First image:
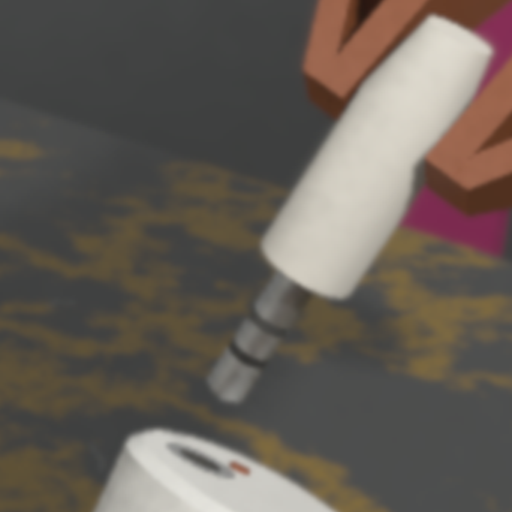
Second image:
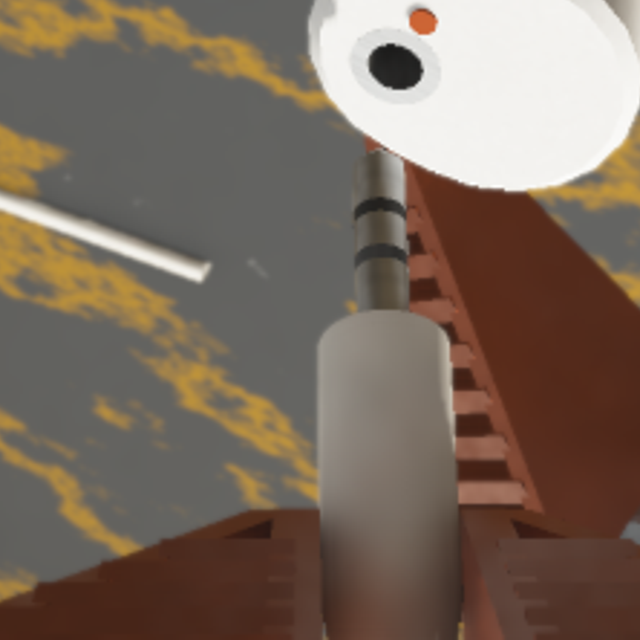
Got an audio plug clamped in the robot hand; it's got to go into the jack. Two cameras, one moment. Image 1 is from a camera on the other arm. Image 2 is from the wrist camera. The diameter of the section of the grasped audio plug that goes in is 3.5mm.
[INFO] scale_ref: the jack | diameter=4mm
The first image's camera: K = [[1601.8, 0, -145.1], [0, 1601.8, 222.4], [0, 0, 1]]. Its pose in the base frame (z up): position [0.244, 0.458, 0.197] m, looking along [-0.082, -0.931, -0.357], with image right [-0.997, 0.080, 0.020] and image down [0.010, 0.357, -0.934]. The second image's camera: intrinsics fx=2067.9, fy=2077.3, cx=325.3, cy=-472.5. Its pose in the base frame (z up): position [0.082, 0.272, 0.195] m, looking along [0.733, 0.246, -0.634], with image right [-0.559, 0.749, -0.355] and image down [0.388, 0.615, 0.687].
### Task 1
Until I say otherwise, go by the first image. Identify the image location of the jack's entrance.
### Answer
[200, 460]
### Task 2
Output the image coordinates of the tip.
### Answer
[222, 392]
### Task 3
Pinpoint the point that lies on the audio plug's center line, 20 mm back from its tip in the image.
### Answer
[344, 208]
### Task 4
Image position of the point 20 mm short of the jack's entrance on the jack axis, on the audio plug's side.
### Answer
[295, 257]
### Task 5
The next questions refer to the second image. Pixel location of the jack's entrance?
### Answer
[395, 66]
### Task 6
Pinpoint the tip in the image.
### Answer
[378, 160]
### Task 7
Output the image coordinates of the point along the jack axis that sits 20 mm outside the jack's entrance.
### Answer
[335, 272]
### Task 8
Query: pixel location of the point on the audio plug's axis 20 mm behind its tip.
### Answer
[386, 438]
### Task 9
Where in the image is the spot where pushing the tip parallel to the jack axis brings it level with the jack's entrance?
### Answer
[397, 95]
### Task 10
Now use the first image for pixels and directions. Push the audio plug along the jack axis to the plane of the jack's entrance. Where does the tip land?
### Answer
[189, 462]
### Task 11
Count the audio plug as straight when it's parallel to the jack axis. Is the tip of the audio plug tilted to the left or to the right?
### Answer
The tip is tilted to the left.
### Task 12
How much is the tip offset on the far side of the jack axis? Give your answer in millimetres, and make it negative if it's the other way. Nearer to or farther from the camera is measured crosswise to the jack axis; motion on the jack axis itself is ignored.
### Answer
-2.4
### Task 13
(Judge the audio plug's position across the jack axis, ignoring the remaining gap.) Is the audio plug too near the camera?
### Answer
Yes
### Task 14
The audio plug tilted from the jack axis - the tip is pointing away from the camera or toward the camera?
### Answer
Away
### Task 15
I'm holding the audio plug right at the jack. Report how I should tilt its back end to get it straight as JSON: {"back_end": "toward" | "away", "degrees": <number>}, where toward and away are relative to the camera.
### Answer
{"back_end": "away", "degrees": 16}
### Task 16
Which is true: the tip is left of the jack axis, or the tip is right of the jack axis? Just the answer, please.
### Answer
Left
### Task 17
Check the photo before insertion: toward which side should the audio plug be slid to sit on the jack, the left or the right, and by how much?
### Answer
The right, 0.8 mm
